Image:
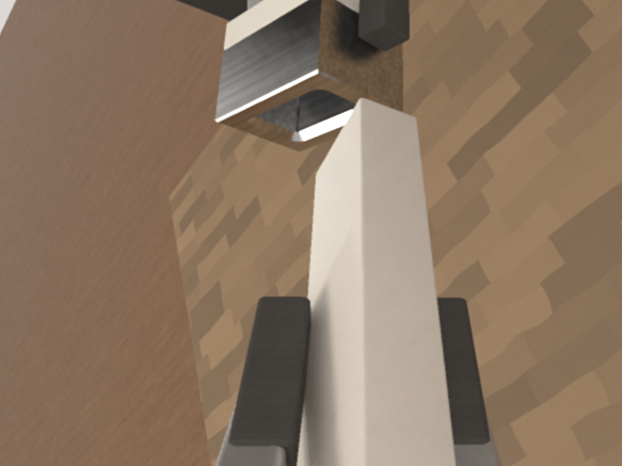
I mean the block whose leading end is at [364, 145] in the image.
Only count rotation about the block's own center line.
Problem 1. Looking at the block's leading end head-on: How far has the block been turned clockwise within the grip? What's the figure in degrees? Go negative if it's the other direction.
-24

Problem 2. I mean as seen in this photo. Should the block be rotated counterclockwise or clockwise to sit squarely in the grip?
counterclockwise

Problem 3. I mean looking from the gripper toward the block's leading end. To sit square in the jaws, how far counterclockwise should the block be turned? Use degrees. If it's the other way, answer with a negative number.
+24
